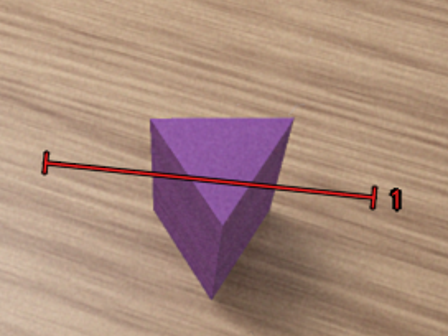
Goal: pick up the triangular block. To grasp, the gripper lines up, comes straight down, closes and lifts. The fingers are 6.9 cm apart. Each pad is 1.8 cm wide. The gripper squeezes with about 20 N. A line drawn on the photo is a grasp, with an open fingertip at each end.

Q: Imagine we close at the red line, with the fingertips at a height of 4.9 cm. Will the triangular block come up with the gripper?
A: No
